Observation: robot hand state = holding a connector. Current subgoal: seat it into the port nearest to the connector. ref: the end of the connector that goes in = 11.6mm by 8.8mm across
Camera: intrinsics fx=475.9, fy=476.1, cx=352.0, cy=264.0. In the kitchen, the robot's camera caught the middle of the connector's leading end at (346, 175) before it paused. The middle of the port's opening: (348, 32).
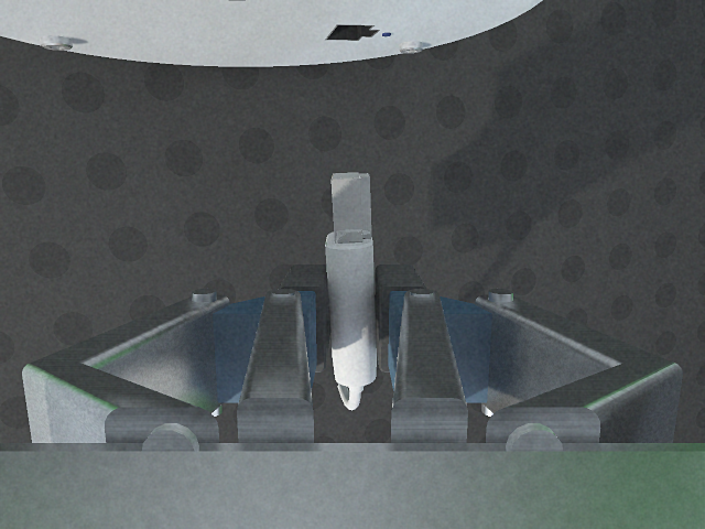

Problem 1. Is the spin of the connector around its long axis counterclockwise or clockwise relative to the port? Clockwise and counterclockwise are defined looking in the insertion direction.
Counterclockwise
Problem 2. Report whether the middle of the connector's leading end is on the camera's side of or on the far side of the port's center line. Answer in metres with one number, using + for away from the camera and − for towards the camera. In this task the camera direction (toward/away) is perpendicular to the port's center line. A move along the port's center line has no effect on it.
0.0021
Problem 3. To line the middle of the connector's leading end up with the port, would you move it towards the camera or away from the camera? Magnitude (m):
Towards, 0.0021 m
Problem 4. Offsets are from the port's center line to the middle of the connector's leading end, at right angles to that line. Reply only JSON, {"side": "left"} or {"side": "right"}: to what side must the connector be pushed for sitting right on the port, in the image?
{"side": "right"}
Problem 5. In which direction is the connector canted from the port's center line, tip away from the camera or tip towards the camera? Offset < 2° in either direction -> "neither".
Towards
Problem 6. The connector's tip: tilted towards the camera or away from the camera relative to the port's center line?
Towards
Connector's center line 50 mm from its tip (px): (355, 365)
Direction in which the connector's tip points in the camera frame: [-0.05, -0.96, -0.29]
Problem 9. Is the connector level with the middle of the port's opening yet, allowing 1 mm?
No
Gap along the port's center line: 0.0303 m
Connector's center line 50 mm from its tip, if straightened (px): (354, 372)
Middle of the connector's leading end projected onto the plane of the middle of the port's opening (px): (339, 35)
